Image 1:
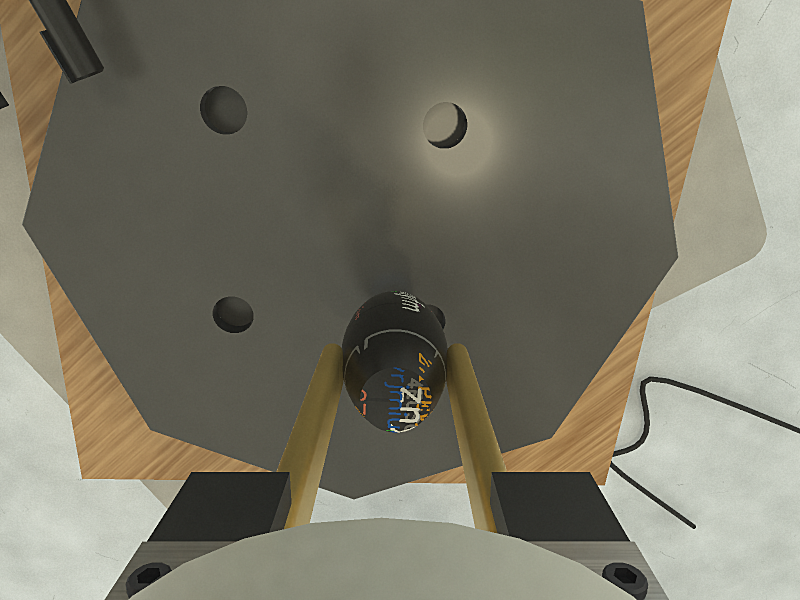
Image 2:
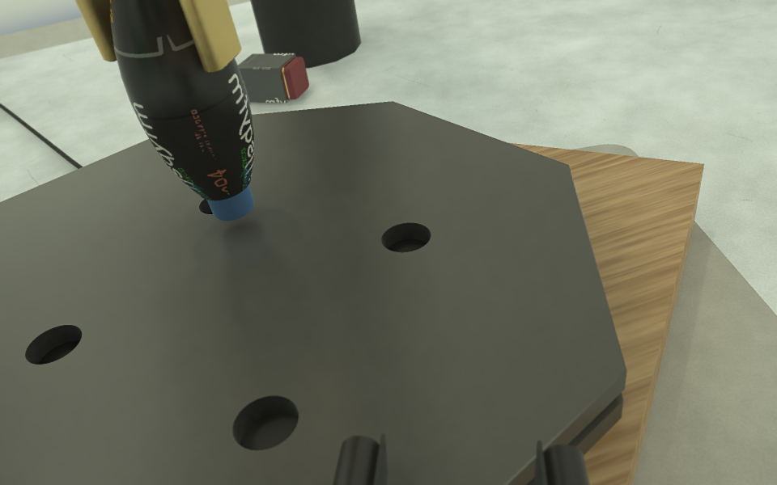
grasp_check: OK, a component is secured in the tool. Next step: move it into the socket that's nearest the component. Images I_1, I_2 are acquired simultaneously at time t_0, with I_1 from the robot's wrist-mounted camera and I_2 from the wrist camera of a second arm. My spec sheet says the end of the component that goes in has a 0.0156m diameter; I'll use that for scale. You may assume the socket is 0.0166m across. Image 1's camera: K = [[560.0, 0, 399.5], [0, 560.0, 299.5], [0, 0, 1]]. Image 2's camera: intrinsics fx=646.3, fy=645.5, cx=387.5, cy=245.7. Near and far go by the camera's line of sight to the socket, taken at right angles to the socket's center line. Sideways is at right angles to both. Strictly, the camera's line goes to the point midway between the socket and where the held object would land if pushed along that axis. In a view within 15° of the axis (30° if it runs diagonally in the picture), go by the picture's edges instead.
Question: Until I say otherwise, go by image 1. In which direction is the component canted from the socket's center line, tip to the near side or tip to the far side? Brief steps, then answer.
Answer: If it were straight, the component would be seen about 24° from end-on
It's seen about 17° from end-on
Its tail end leans 24 - 17 = 7° to the near side, so its tip points to the far side
Final answer: Far side

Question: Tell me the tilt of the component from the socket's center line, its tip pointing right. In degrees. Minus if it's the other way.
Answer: 1

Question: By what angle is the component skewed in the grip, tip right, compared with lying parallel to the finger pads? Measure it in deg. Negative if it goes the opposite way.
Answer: -1

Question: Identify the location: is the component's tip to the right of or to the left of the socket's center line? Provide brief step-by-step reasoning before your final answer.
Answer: Tip at (393, 309), socket at (426, 322)
Gap along the axis ≈ 5.2 mm
Pushed straight in, it lands at (392, 304)
Its miss has a component of 29.0 px left
Scale that way ≈ 2.37 px/mm
Offset = 29.0 / 2.37 = 12.2 mm
Final answer: Left

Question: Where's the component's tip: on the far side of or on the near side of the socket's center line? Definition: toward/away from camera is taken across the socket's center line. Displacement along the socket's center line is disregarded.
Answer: Near side

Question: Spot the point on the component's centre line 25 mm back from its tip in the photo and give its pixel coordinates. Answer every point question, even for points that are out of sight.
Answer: (394, 329)

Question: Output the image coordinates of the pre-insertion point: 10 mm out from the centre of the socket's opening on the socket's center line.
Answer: (428, 332)

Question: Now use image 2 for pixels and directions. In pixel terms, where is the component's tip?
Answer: (233, 207)

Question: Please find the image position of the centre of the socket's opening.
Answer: (220, 202)

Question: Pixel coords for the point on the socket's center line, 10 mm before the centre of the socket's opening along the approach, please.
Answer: (212, 180)

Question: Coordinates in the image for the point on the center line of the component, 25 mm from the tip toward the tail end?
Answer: (211, 151)

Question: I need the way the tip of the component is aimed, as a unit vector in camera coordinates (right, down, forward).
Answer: [0.14, 0.72, 0.68]

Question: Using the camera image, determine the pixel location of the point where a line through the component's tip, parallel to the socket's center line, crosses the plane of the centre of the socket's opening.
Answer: (237, 219)

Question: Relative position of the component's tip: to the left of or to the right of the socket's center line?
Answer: Right

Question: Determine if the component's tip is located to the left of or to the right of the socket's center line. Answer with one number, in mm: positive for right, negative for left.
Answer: 4.1
